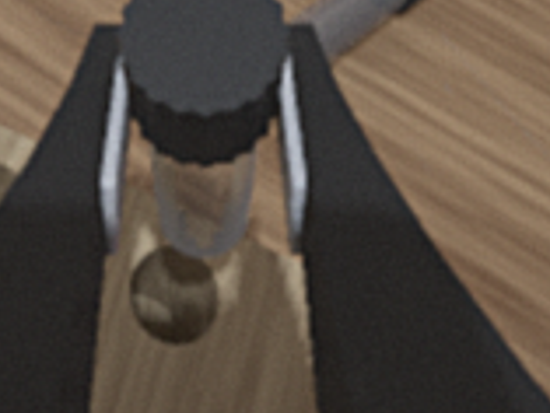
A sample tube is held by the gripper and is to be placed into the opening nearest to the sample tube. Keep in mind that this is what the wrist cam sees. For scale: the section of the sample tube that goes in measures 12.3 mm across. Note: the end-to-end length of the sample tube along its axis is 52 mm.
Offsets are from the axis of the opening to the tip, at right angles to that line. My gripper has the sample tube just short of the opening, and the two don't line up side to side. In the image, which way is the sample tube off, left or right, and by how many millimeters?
Left, 4 mm
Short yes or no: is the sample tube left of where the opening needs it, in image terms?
Yes
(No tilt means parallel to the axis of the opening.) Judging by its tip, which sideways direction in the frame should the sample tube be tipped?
Left
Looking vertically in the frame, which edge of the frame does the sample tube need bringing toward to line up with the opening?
The bottom edge
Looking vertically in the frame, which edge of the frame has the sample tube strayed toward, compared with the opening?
The top edge
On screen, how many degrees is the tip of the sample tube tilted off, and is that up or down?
7°, up
